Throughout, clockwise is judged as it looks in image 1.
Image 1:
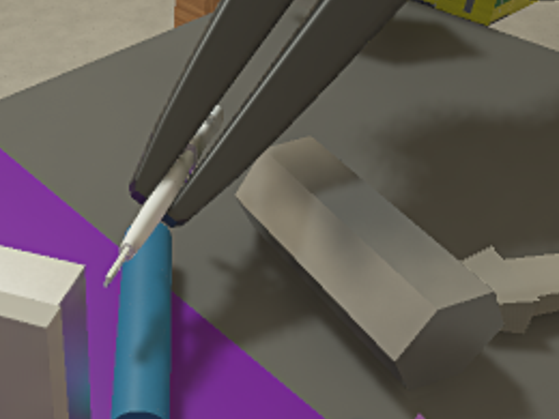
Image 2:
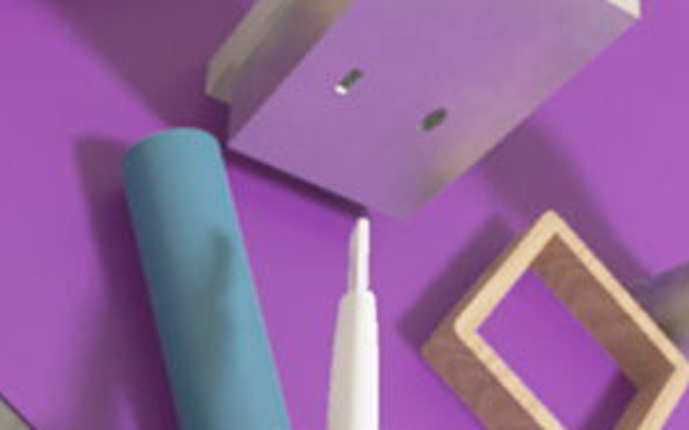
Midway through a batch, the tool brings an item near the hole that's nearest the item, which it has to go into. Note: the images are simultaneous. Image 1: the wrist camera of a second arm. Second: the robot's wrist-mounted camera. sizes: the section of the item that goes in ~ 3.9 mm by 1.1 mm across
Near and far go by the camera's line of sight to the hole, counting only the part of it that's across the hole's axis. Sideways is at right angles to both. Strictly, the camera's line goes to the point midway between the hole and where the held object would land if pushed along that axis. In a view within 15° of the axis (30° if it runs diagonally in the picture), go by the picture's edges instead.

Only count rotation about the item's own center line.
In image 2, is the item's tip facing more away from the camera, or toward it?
Away

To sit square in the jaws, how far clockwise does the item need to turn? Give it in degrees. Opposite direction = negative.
+16
